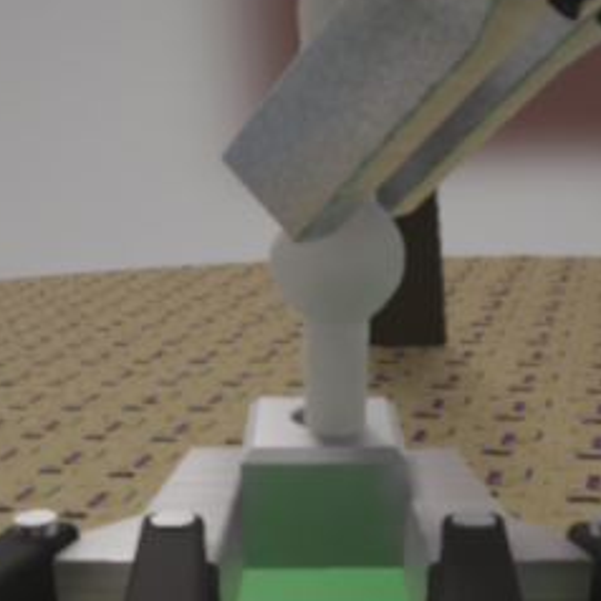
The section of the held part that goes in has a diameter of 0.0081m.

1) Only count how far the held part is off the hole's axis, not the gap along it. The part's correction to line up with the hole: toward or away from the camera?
Away
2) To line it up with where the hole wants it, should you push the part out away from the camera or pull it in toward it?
Push out
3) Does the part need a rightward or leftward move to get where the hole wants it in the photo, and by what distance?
Leftward, 1.3 mm
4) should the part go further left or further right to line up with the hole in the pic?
further left
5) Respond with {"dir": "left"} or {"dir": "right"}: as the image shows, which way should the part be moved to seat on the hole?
{"dir": "left"}
